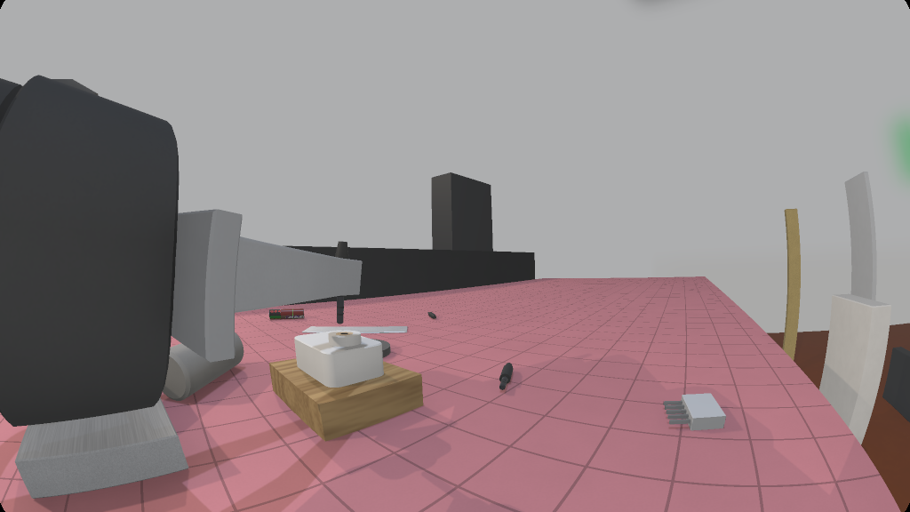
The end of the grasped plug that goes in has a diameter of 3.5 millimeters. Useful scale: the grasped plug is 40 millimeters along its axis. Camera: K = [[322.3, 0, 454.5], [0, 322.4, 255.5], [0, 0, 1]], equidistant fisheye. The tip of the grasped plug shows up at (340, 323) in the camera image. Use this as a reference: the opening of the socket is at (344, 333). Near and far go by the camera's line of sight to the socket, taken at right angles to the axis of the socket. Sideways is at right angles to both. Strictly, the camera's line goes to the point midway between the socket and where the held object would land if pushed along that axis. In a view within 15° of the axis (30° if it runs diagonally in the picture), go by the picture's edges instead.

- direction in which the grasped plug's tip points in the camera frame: [-0.06, 1.00, 0.00]
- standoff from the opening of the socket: 5.6 mm
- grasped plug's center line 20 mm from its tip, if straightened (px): (338, 282)

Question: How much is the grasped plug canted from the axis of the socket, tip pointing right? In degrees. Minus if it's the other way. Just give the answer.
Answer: -4

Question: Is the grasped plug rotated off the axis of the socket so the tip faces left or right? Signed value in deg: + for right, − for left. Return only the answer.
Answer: -4

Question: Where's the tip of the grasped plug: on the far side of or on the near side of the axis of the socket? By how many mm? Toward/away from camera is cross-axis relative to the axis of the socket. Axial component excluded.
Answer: Unclear from this view: somewhere between 8.0 mm to the near side and 3.0 mm to the far side. I'd look again from closer, or from another side.
